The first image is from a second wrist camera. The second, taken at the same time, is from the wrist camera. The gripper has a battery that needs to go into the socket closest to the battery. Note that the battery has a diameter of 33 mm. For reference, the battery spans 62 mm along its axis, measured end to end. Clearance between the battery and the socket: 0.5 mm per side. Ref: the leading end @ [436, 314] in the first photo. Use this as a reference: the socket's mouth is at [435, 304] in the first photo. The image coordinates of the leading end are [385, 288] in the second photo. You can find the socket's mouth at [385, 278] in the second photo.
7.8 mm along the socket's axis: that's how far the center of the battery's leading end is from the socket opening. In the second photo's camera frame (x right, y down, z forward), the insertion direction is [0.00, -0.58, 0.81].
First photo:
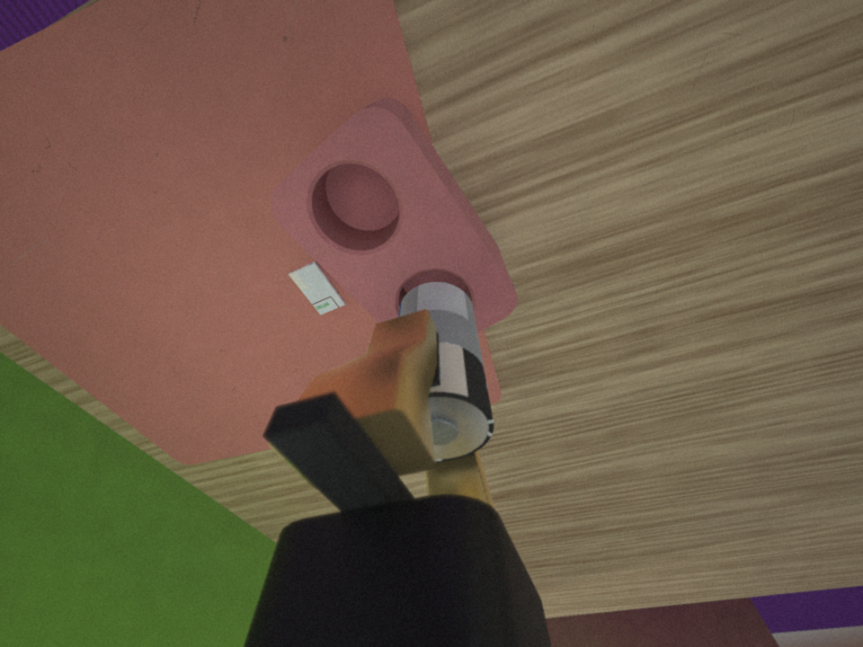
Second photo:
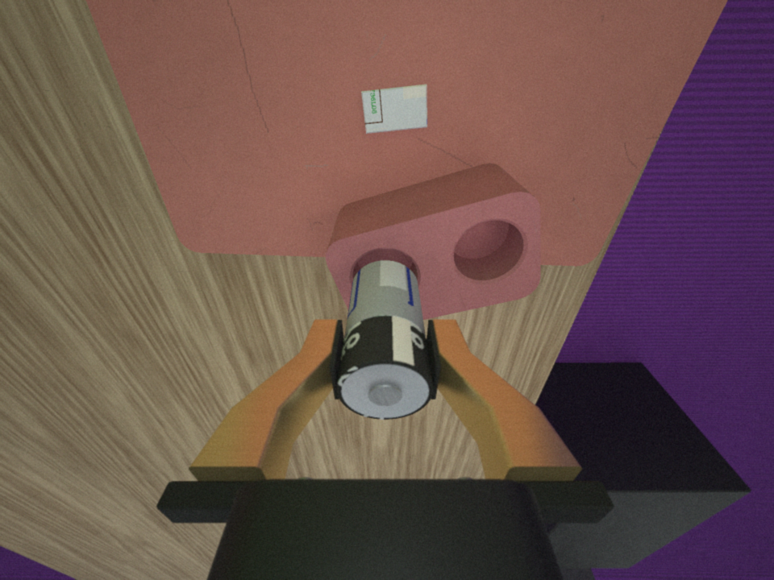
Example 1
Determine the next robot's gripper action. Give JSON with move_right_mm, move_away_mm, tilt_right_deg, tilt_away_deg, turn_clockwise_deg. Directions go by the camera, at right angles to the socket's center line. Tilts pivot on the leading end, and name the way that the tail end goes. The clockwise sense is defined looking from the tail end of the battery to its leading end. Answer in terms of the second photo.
{"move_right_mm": 0.0, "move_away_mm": -0.4, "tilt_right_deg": 0, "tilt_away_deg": 0, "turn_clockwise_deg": 0}
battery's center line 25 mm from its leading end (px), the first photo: [436, 351]
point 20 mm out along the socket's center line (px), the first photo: [435, 331]
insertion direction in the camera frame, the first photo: [0.00, -0.58, 0.81]
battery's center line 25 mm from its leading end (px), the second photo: [385, 321]
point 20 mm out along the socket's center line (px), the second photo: [385, 303]
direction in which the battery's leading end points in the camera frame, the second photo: [0.00, -0.58, 0.81]
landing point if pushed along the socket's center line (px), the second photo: [385, 279]
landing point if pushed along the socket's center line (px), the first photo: [435, 304]
